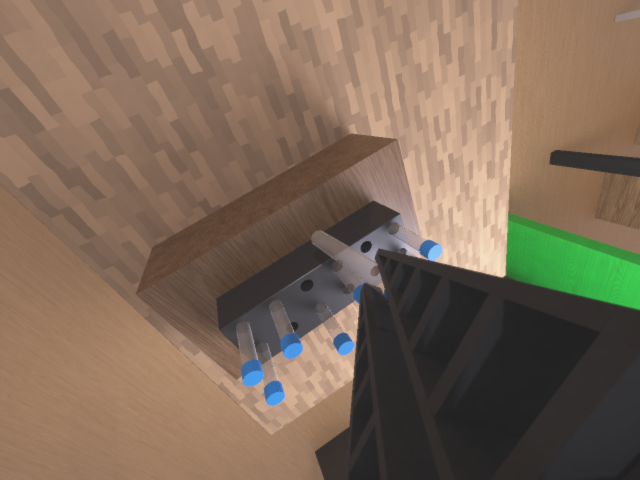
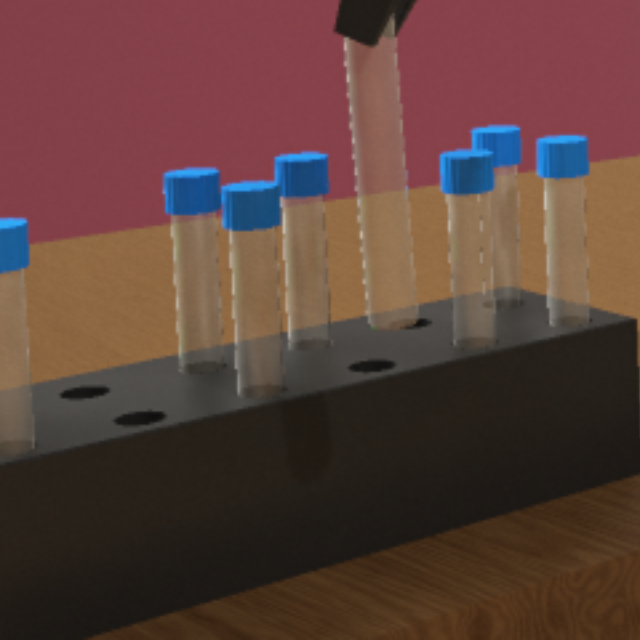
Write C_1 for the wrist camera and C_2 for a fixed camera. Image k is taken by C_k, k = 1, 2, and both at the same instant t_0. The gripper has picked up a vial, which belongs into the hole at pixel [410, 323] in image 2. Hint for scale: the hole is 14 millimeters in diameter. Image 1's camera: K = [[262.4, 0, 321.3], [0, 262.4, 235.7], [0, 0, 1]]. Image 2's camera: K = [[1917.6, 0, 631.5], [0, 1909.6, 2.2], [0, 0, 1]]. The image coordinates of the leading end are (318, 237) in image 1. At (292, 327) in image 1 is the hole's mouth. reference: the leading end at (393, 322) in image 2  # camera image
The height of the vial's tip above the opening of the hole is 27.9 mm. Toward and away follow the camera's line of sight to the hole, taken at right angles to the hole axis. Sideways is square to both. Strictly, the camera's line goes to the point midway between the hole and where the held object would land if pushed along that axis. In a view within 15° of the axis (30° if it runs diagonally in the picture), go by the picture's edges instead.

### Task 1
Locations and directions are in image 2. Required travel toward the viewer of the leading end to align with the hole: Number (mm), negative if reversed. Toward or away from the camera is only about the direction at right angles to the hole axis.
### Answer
-115

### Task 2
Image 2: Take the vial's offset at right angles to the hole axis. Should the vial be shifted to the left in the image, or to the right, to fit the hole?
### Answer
It should be shifted to the right.

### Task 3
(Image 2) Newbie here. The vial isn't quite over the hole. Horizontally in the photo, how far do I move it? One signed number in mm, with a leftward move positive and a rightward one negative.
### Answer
-5 mm

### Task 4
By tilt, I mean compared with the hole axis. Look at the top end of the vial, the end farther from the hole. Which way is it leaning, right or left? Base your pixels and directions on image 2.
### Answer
Left

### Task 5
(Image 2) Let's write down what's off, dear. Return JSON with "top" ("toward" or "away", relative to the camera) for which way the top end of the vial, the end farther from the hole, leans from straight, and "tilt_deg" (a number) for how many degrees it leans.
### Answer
{"top": "toward", "tilt_deg": 7}

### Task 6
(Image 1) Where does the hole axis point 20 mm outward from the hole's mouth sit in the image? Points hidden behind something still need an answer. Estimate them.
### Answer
(298, 340)

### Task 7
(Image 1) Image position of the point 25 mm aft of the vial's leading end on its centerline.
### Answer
(332, 247)

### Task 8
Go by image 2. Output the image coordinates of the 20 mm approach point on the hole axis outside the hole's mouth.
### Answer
(407, 262)

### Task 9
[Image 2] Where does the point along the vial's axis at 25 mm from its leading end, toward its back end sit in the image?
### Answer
(385, 232)

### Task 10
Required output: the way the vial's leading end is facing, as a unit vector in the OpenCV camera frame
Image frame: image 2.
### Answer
[0.05, 0.98, 0.20]

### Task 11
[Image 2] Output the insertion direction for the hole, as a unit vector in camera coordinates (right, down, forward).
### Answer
[0.04, 1.00, 0.07]

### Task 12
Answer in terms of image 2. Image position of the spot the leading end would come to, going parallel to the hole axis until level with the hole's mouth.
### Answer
(398, 427)

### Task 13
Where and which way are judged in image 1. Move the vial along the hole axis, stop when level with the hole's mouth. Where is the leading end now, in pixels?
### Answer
(306, 225)

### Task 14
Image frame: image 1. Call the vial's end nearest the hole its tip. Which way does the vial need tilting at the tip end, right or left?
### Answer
Right

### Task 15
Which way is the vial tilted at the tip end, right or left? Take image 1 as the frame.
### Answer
Left
